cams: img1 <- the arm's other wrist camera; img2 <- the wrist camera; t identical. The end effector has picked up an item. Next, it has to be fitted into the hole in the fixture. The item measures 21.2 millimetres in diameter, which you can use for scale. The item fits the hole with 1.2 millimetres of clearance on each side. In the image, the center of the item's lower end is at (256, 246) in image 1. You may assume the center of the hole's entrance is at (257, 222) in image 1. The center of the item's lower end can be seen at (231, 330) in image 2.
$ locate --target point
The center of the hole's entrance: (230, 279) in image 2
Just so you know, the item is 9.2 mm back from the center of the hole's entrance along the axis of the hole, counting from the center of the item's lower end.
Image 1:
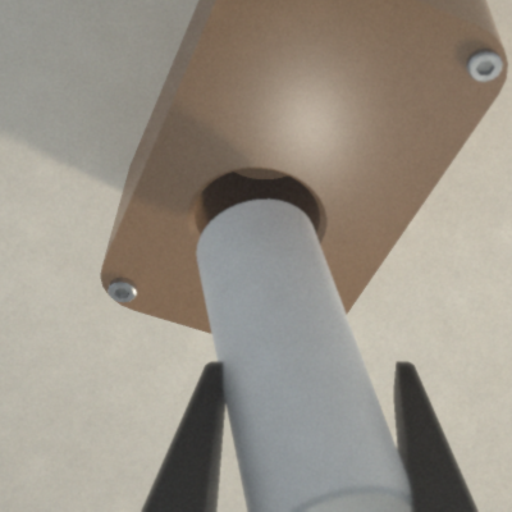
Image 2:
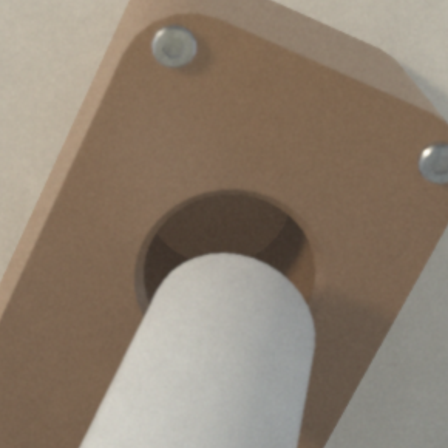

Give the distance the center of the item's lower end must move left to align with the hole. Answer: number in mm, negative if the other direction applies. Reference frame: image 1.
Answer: 0.2

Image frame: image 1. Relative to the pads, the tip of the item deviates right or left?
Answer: Left

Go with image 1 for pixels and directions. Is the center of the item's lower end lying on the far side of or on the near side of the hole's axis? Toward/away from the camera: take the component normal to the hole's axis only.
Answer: Near side

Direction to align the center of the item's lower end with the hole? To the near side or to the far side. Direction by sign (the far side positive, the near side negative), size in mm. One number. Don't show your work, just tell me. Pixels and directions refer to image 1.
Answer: 2.4

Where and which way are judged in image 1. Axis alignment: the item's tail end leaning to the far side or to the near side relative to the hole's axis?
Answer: Near side

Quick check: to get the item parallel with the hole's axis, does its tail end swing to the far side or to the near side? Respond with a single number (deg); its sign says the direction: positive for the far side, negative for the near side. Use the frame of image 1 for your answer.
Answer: 2

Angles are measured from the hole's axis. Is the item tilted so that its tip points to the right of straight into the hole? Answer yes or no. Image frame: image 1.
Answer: no

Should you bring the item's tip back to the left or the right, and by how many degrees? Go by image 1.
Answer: The right, 14°

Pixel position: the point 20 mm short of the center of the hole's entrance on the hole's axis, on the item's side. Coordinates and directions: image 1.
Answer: (251, 301)

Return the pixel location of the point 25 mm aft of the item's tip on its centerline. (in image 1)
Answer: (287, 353)

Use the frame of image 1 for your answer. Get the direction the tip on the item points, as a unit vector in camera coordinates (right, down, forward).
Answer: [-0.24, -0.56, 0.79]

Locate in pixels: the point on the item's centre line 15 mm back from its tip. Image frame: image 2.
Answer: (208, 398)

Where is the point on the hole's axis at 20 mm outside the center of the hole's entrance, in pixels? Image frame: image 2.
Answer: (241, 360)

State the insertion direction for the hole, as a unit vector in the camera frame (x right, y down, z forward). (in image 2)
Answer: [0.00, -0.23, 0.97]

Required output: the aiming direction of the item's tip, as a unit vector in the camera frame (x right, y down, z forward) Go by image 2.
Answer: [0.24, -0.23, 0.94]

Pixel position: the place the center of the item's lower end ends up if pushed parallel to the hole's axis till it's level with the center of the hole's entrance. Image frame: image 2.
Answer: (226, 294)

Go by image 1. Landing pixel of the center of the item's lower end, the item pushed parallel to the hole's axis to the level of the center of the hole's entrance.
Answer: (258, 212)
